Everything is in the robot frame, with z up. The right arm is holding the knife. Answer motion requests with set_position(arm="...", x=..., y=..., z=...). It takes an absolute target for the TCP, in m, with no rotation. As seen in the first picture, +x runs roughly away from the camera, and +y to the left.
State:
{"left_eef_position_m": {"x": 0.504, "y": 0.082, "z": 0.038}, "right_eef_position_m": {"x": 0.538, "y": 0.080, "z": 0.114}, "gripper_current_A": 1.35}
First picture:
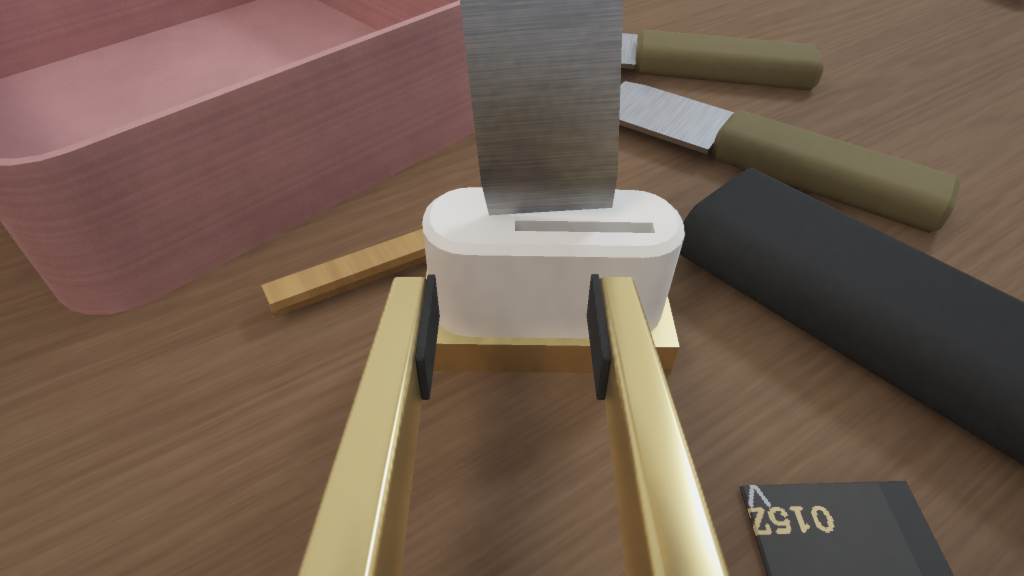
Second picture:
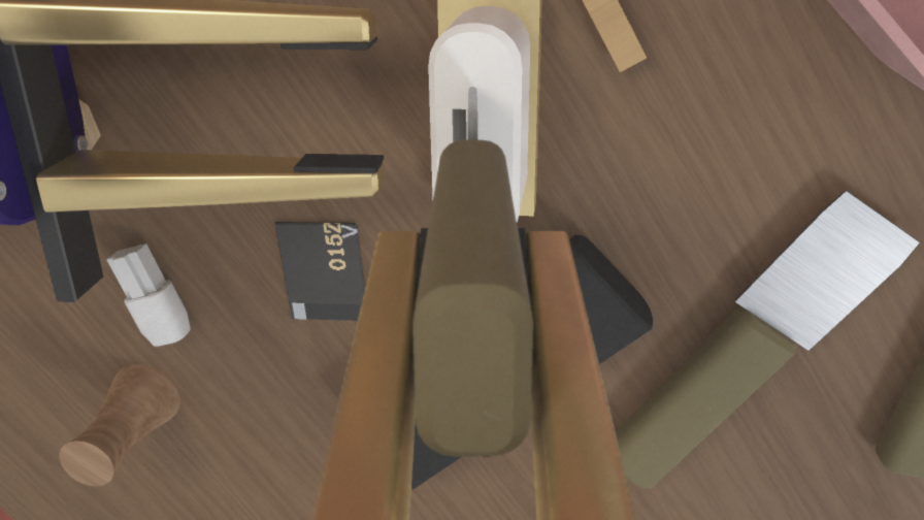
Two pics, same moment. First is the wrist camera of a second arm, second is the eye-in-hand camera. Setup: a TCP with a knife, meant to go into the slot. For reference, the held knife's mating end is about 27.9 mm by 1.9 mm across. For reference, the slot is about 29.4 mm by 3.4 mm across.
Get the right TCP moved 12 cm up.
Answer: set_position(arm="right", x=0.538, y=0.080, z=0.234)

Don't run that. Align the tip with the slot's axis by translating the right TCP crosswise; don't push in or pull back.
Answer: set_position(arm="right", x=0.535, y=0.073, z=0.114)

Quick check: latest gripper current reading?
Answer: 1.35 A
